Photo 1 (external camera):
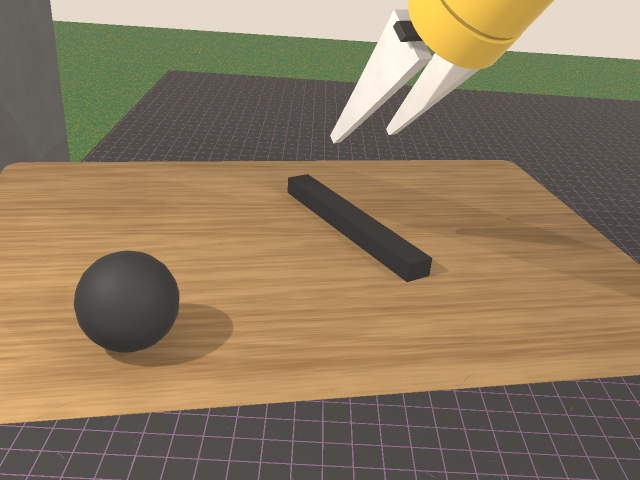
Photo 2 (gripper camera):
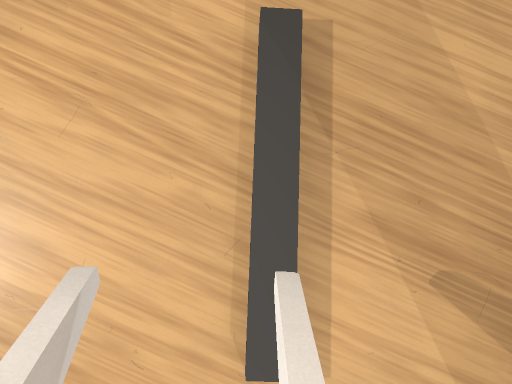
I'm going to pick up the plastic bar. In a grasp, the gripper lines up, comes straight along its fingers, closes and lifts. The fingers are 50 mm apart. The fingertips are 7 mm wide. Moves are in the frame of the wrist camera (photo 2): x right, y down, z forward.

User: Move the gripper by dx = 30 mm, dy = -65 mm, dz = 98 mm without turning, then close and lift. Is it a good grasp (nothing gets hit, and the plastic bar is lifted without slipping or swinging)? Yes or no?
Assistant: No
